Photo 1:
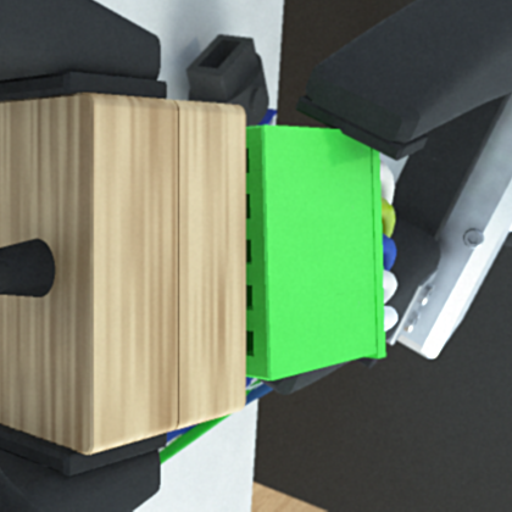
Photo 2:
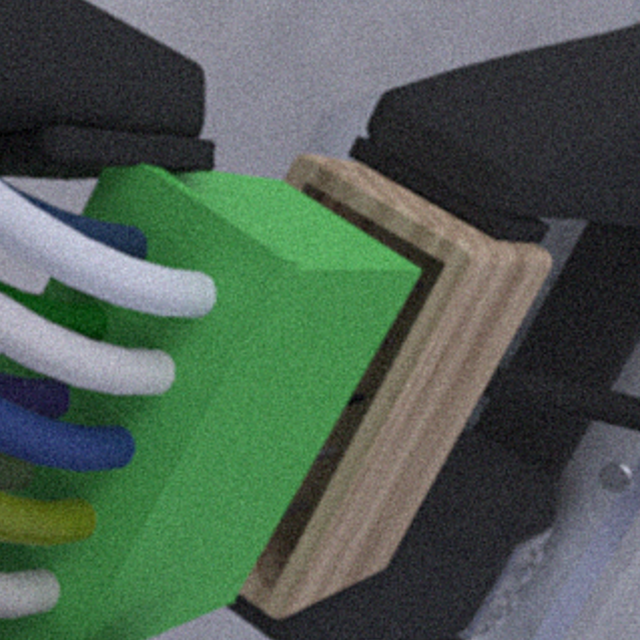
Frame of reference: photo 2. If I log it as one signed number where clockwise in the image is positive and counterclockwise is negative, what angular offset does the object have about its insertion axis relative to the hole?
2°

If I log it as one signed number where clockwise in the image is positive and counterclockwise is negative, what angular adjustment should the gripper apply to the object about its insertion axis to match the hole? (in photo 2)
-2°

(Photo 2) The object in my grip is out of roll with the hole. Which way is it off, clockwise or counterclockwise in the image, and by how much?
Clockwise, by 2°.

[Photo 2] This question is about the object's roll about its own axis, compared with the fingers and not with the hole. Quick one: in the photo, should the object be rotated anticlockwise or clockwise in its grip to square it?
It should be rotated anticlockwise in its grip.

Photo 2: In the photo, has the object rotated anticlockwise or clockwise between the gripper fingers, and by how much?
It has rotated 31° clockwise between the fingers.
